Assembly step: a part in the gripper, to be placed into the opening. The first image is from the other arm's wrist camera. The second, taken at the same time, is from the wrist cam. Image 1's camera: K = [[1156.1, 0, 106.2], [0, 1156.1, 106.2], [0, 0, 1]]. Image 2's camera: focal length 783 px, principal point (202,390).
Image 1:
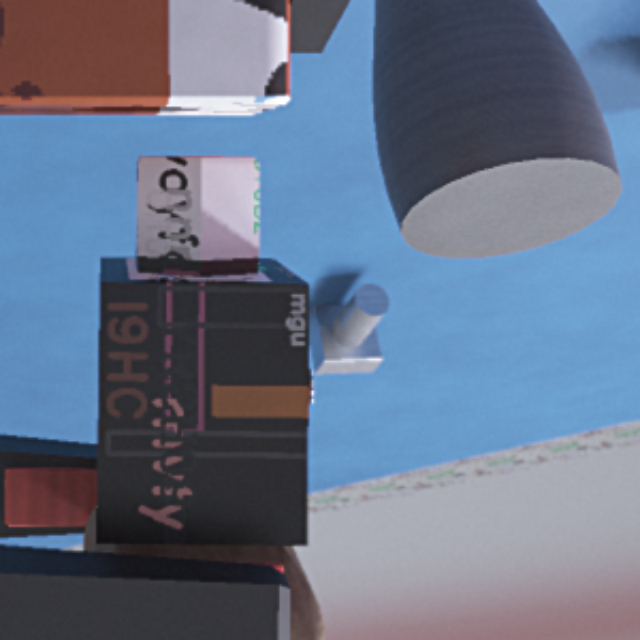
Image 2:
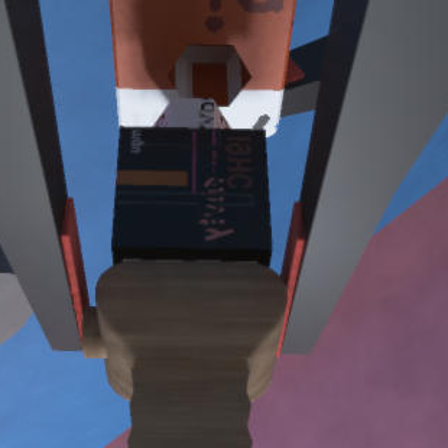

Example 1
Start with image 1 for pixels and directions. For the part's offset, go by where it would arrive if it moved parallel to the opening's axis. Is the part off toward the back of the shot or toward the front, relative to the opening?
Toward the back
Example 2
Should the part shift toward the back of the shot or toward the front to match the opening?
Toward the front
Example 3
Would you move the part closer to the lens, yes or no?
Yes
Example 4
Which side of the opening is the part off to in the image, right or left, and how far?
Right, 7 mm
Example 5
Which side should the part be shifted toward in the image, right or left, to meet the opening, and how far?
Left, 7 mm
